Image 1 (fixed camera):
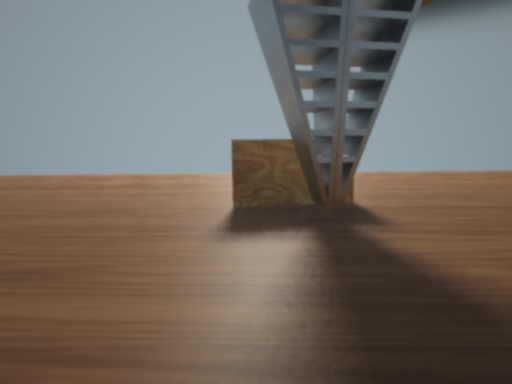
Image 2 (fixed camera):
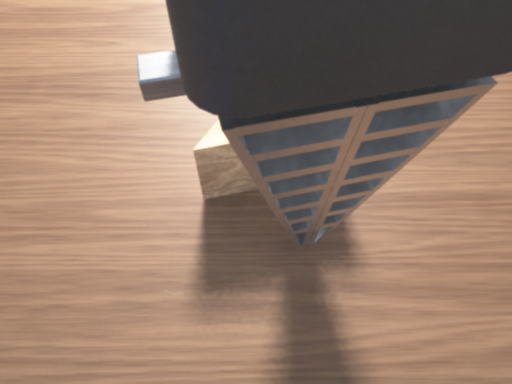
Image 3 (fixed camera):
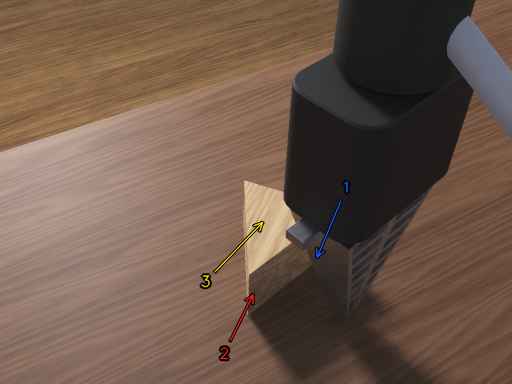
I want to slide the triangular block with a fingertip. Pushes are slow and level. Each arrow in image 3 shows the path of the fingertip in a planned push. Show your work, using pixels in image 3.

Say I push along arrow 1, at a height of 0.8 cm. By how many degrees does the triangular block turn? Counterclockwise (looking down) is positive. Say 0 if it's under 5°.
Center of mass: (276, 240)
Path: (341, 200) to (317, 257)
Looking along the push, its line passes 2.5 cm left of the center of mass.
Pushing on the left turns it clockwise.
Answer: -41
